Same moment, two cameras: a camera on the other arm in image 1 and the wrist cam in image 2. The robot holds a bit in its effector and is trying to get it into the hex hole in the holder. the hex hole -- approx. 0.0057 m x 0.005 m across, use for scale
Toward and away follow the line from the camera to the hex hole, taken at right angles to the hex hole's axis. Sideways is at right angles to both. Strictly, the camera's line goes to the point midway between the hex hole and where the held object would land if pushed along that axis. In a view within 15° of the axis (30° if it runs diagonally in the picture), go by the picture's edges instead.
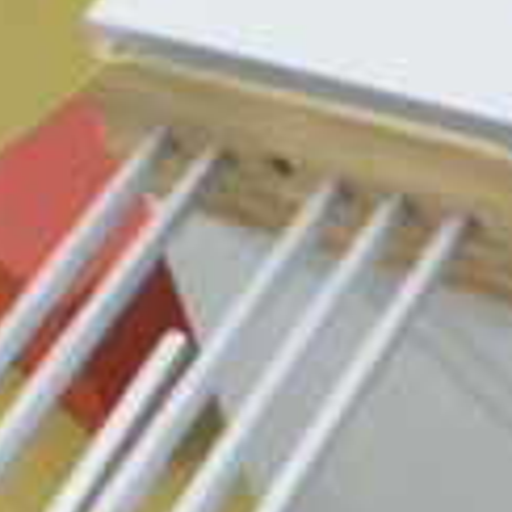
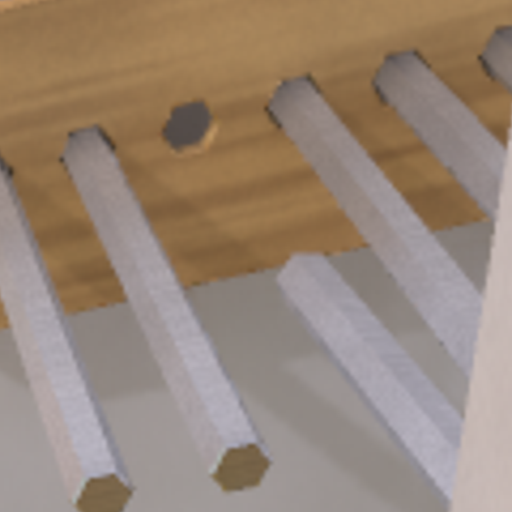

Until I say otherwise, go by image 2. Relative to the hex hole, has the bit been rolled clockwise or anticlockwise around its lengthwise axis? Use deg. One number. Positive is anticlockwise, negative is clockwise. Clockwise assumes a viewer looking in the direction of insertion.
-12
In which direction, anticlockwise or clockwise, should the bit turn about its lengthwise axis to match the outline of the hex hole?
Anticlockwise
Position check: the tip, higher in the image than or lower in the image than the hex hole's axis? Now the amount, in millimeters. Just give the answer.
Lower, 2 mm
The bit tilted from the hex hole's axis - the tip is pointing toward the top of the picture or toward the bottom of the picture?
Down
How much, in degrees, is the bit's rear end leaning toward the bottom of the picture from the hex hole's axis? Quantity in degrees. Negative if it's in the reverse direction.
-2
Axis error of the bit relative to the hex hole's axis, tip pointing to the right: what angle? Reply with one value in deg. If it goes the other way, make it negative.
-2
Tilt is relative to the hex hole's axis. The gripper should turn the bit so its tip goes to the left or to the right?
So the tip goes to the right.
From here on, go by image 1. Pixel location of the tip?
(180, 341)
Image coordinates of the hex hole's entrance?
(278, 169)
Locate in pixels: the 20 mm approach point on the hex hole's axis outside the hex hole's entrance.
(212, 259)
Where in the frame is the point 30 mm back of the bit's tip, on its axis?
(77, 496)
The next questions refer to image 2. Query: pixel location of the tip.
(301, 276)
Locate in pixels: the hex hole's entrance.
(190, 128)
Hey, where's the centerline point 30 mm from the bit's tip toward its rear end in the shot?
(416, 417)
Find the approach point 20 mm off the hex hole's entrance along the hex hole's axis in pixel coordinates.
(235, 200)
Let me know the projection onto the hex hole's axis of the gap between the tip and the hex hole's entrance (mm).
34 mm
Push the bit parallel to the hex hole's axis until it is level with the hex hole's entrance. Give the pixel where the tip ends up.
(215, 143)
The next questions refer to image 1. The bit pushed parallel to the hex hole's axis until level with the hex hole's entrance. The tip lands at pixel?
(295, 183)
